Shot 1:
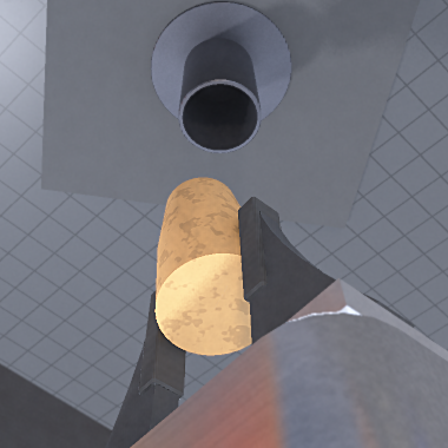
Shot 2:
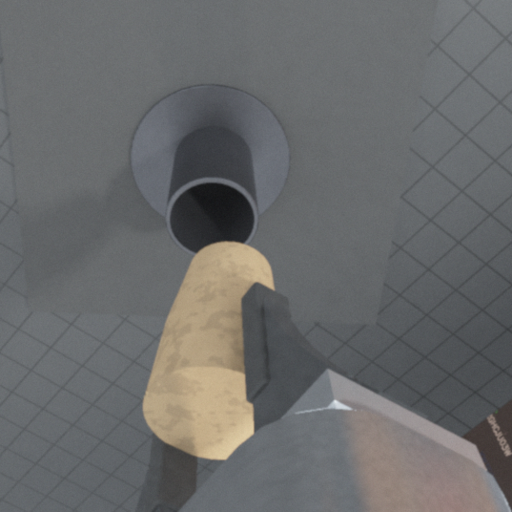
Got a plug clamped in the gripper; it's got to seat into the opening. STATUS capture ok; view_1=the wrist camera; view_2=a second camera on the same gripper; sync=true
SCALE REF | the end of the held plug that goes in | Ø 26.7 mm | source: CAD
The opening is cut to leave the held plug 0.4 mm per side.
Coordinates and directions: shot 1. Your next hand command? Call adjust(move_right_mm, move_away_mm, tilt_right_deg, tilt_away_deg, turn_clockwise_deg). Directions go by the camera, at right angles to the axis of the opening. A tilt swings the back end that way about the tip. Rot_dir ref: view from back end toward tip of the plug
adjust(6.1, -8.2, -6, 6, 0)
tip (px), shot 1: (201, 208)
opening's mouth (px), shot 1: (219, 118)
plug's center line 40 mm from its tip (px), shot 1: (216, 300)
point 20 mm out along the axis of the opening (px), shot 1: (220, 146)
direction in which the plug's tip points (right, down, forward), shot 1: [-0.11, -0.33, 0.94]
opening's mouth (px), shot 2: (212, 220)
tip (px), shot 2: (230, 274)
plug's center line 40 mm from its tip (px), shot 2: (214, 407)
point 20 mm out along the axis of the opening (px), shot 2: (211, 254)
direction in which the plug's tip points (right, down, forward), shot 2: [0.10, -0.52, 0.85]
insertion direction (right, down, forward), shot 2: [0.00, -0.43, 0.90]
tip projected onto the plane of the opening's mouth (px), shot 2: (228, 196)
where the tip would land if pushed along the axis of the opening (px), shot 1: (203, 137)
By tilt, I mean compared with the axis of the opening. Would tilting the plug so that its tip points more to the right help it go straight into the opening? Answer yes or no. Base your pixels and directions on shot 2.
no
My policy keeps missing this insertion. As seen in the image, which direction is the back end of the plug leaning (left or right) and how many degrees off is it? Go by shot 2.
Left, 6 degrees
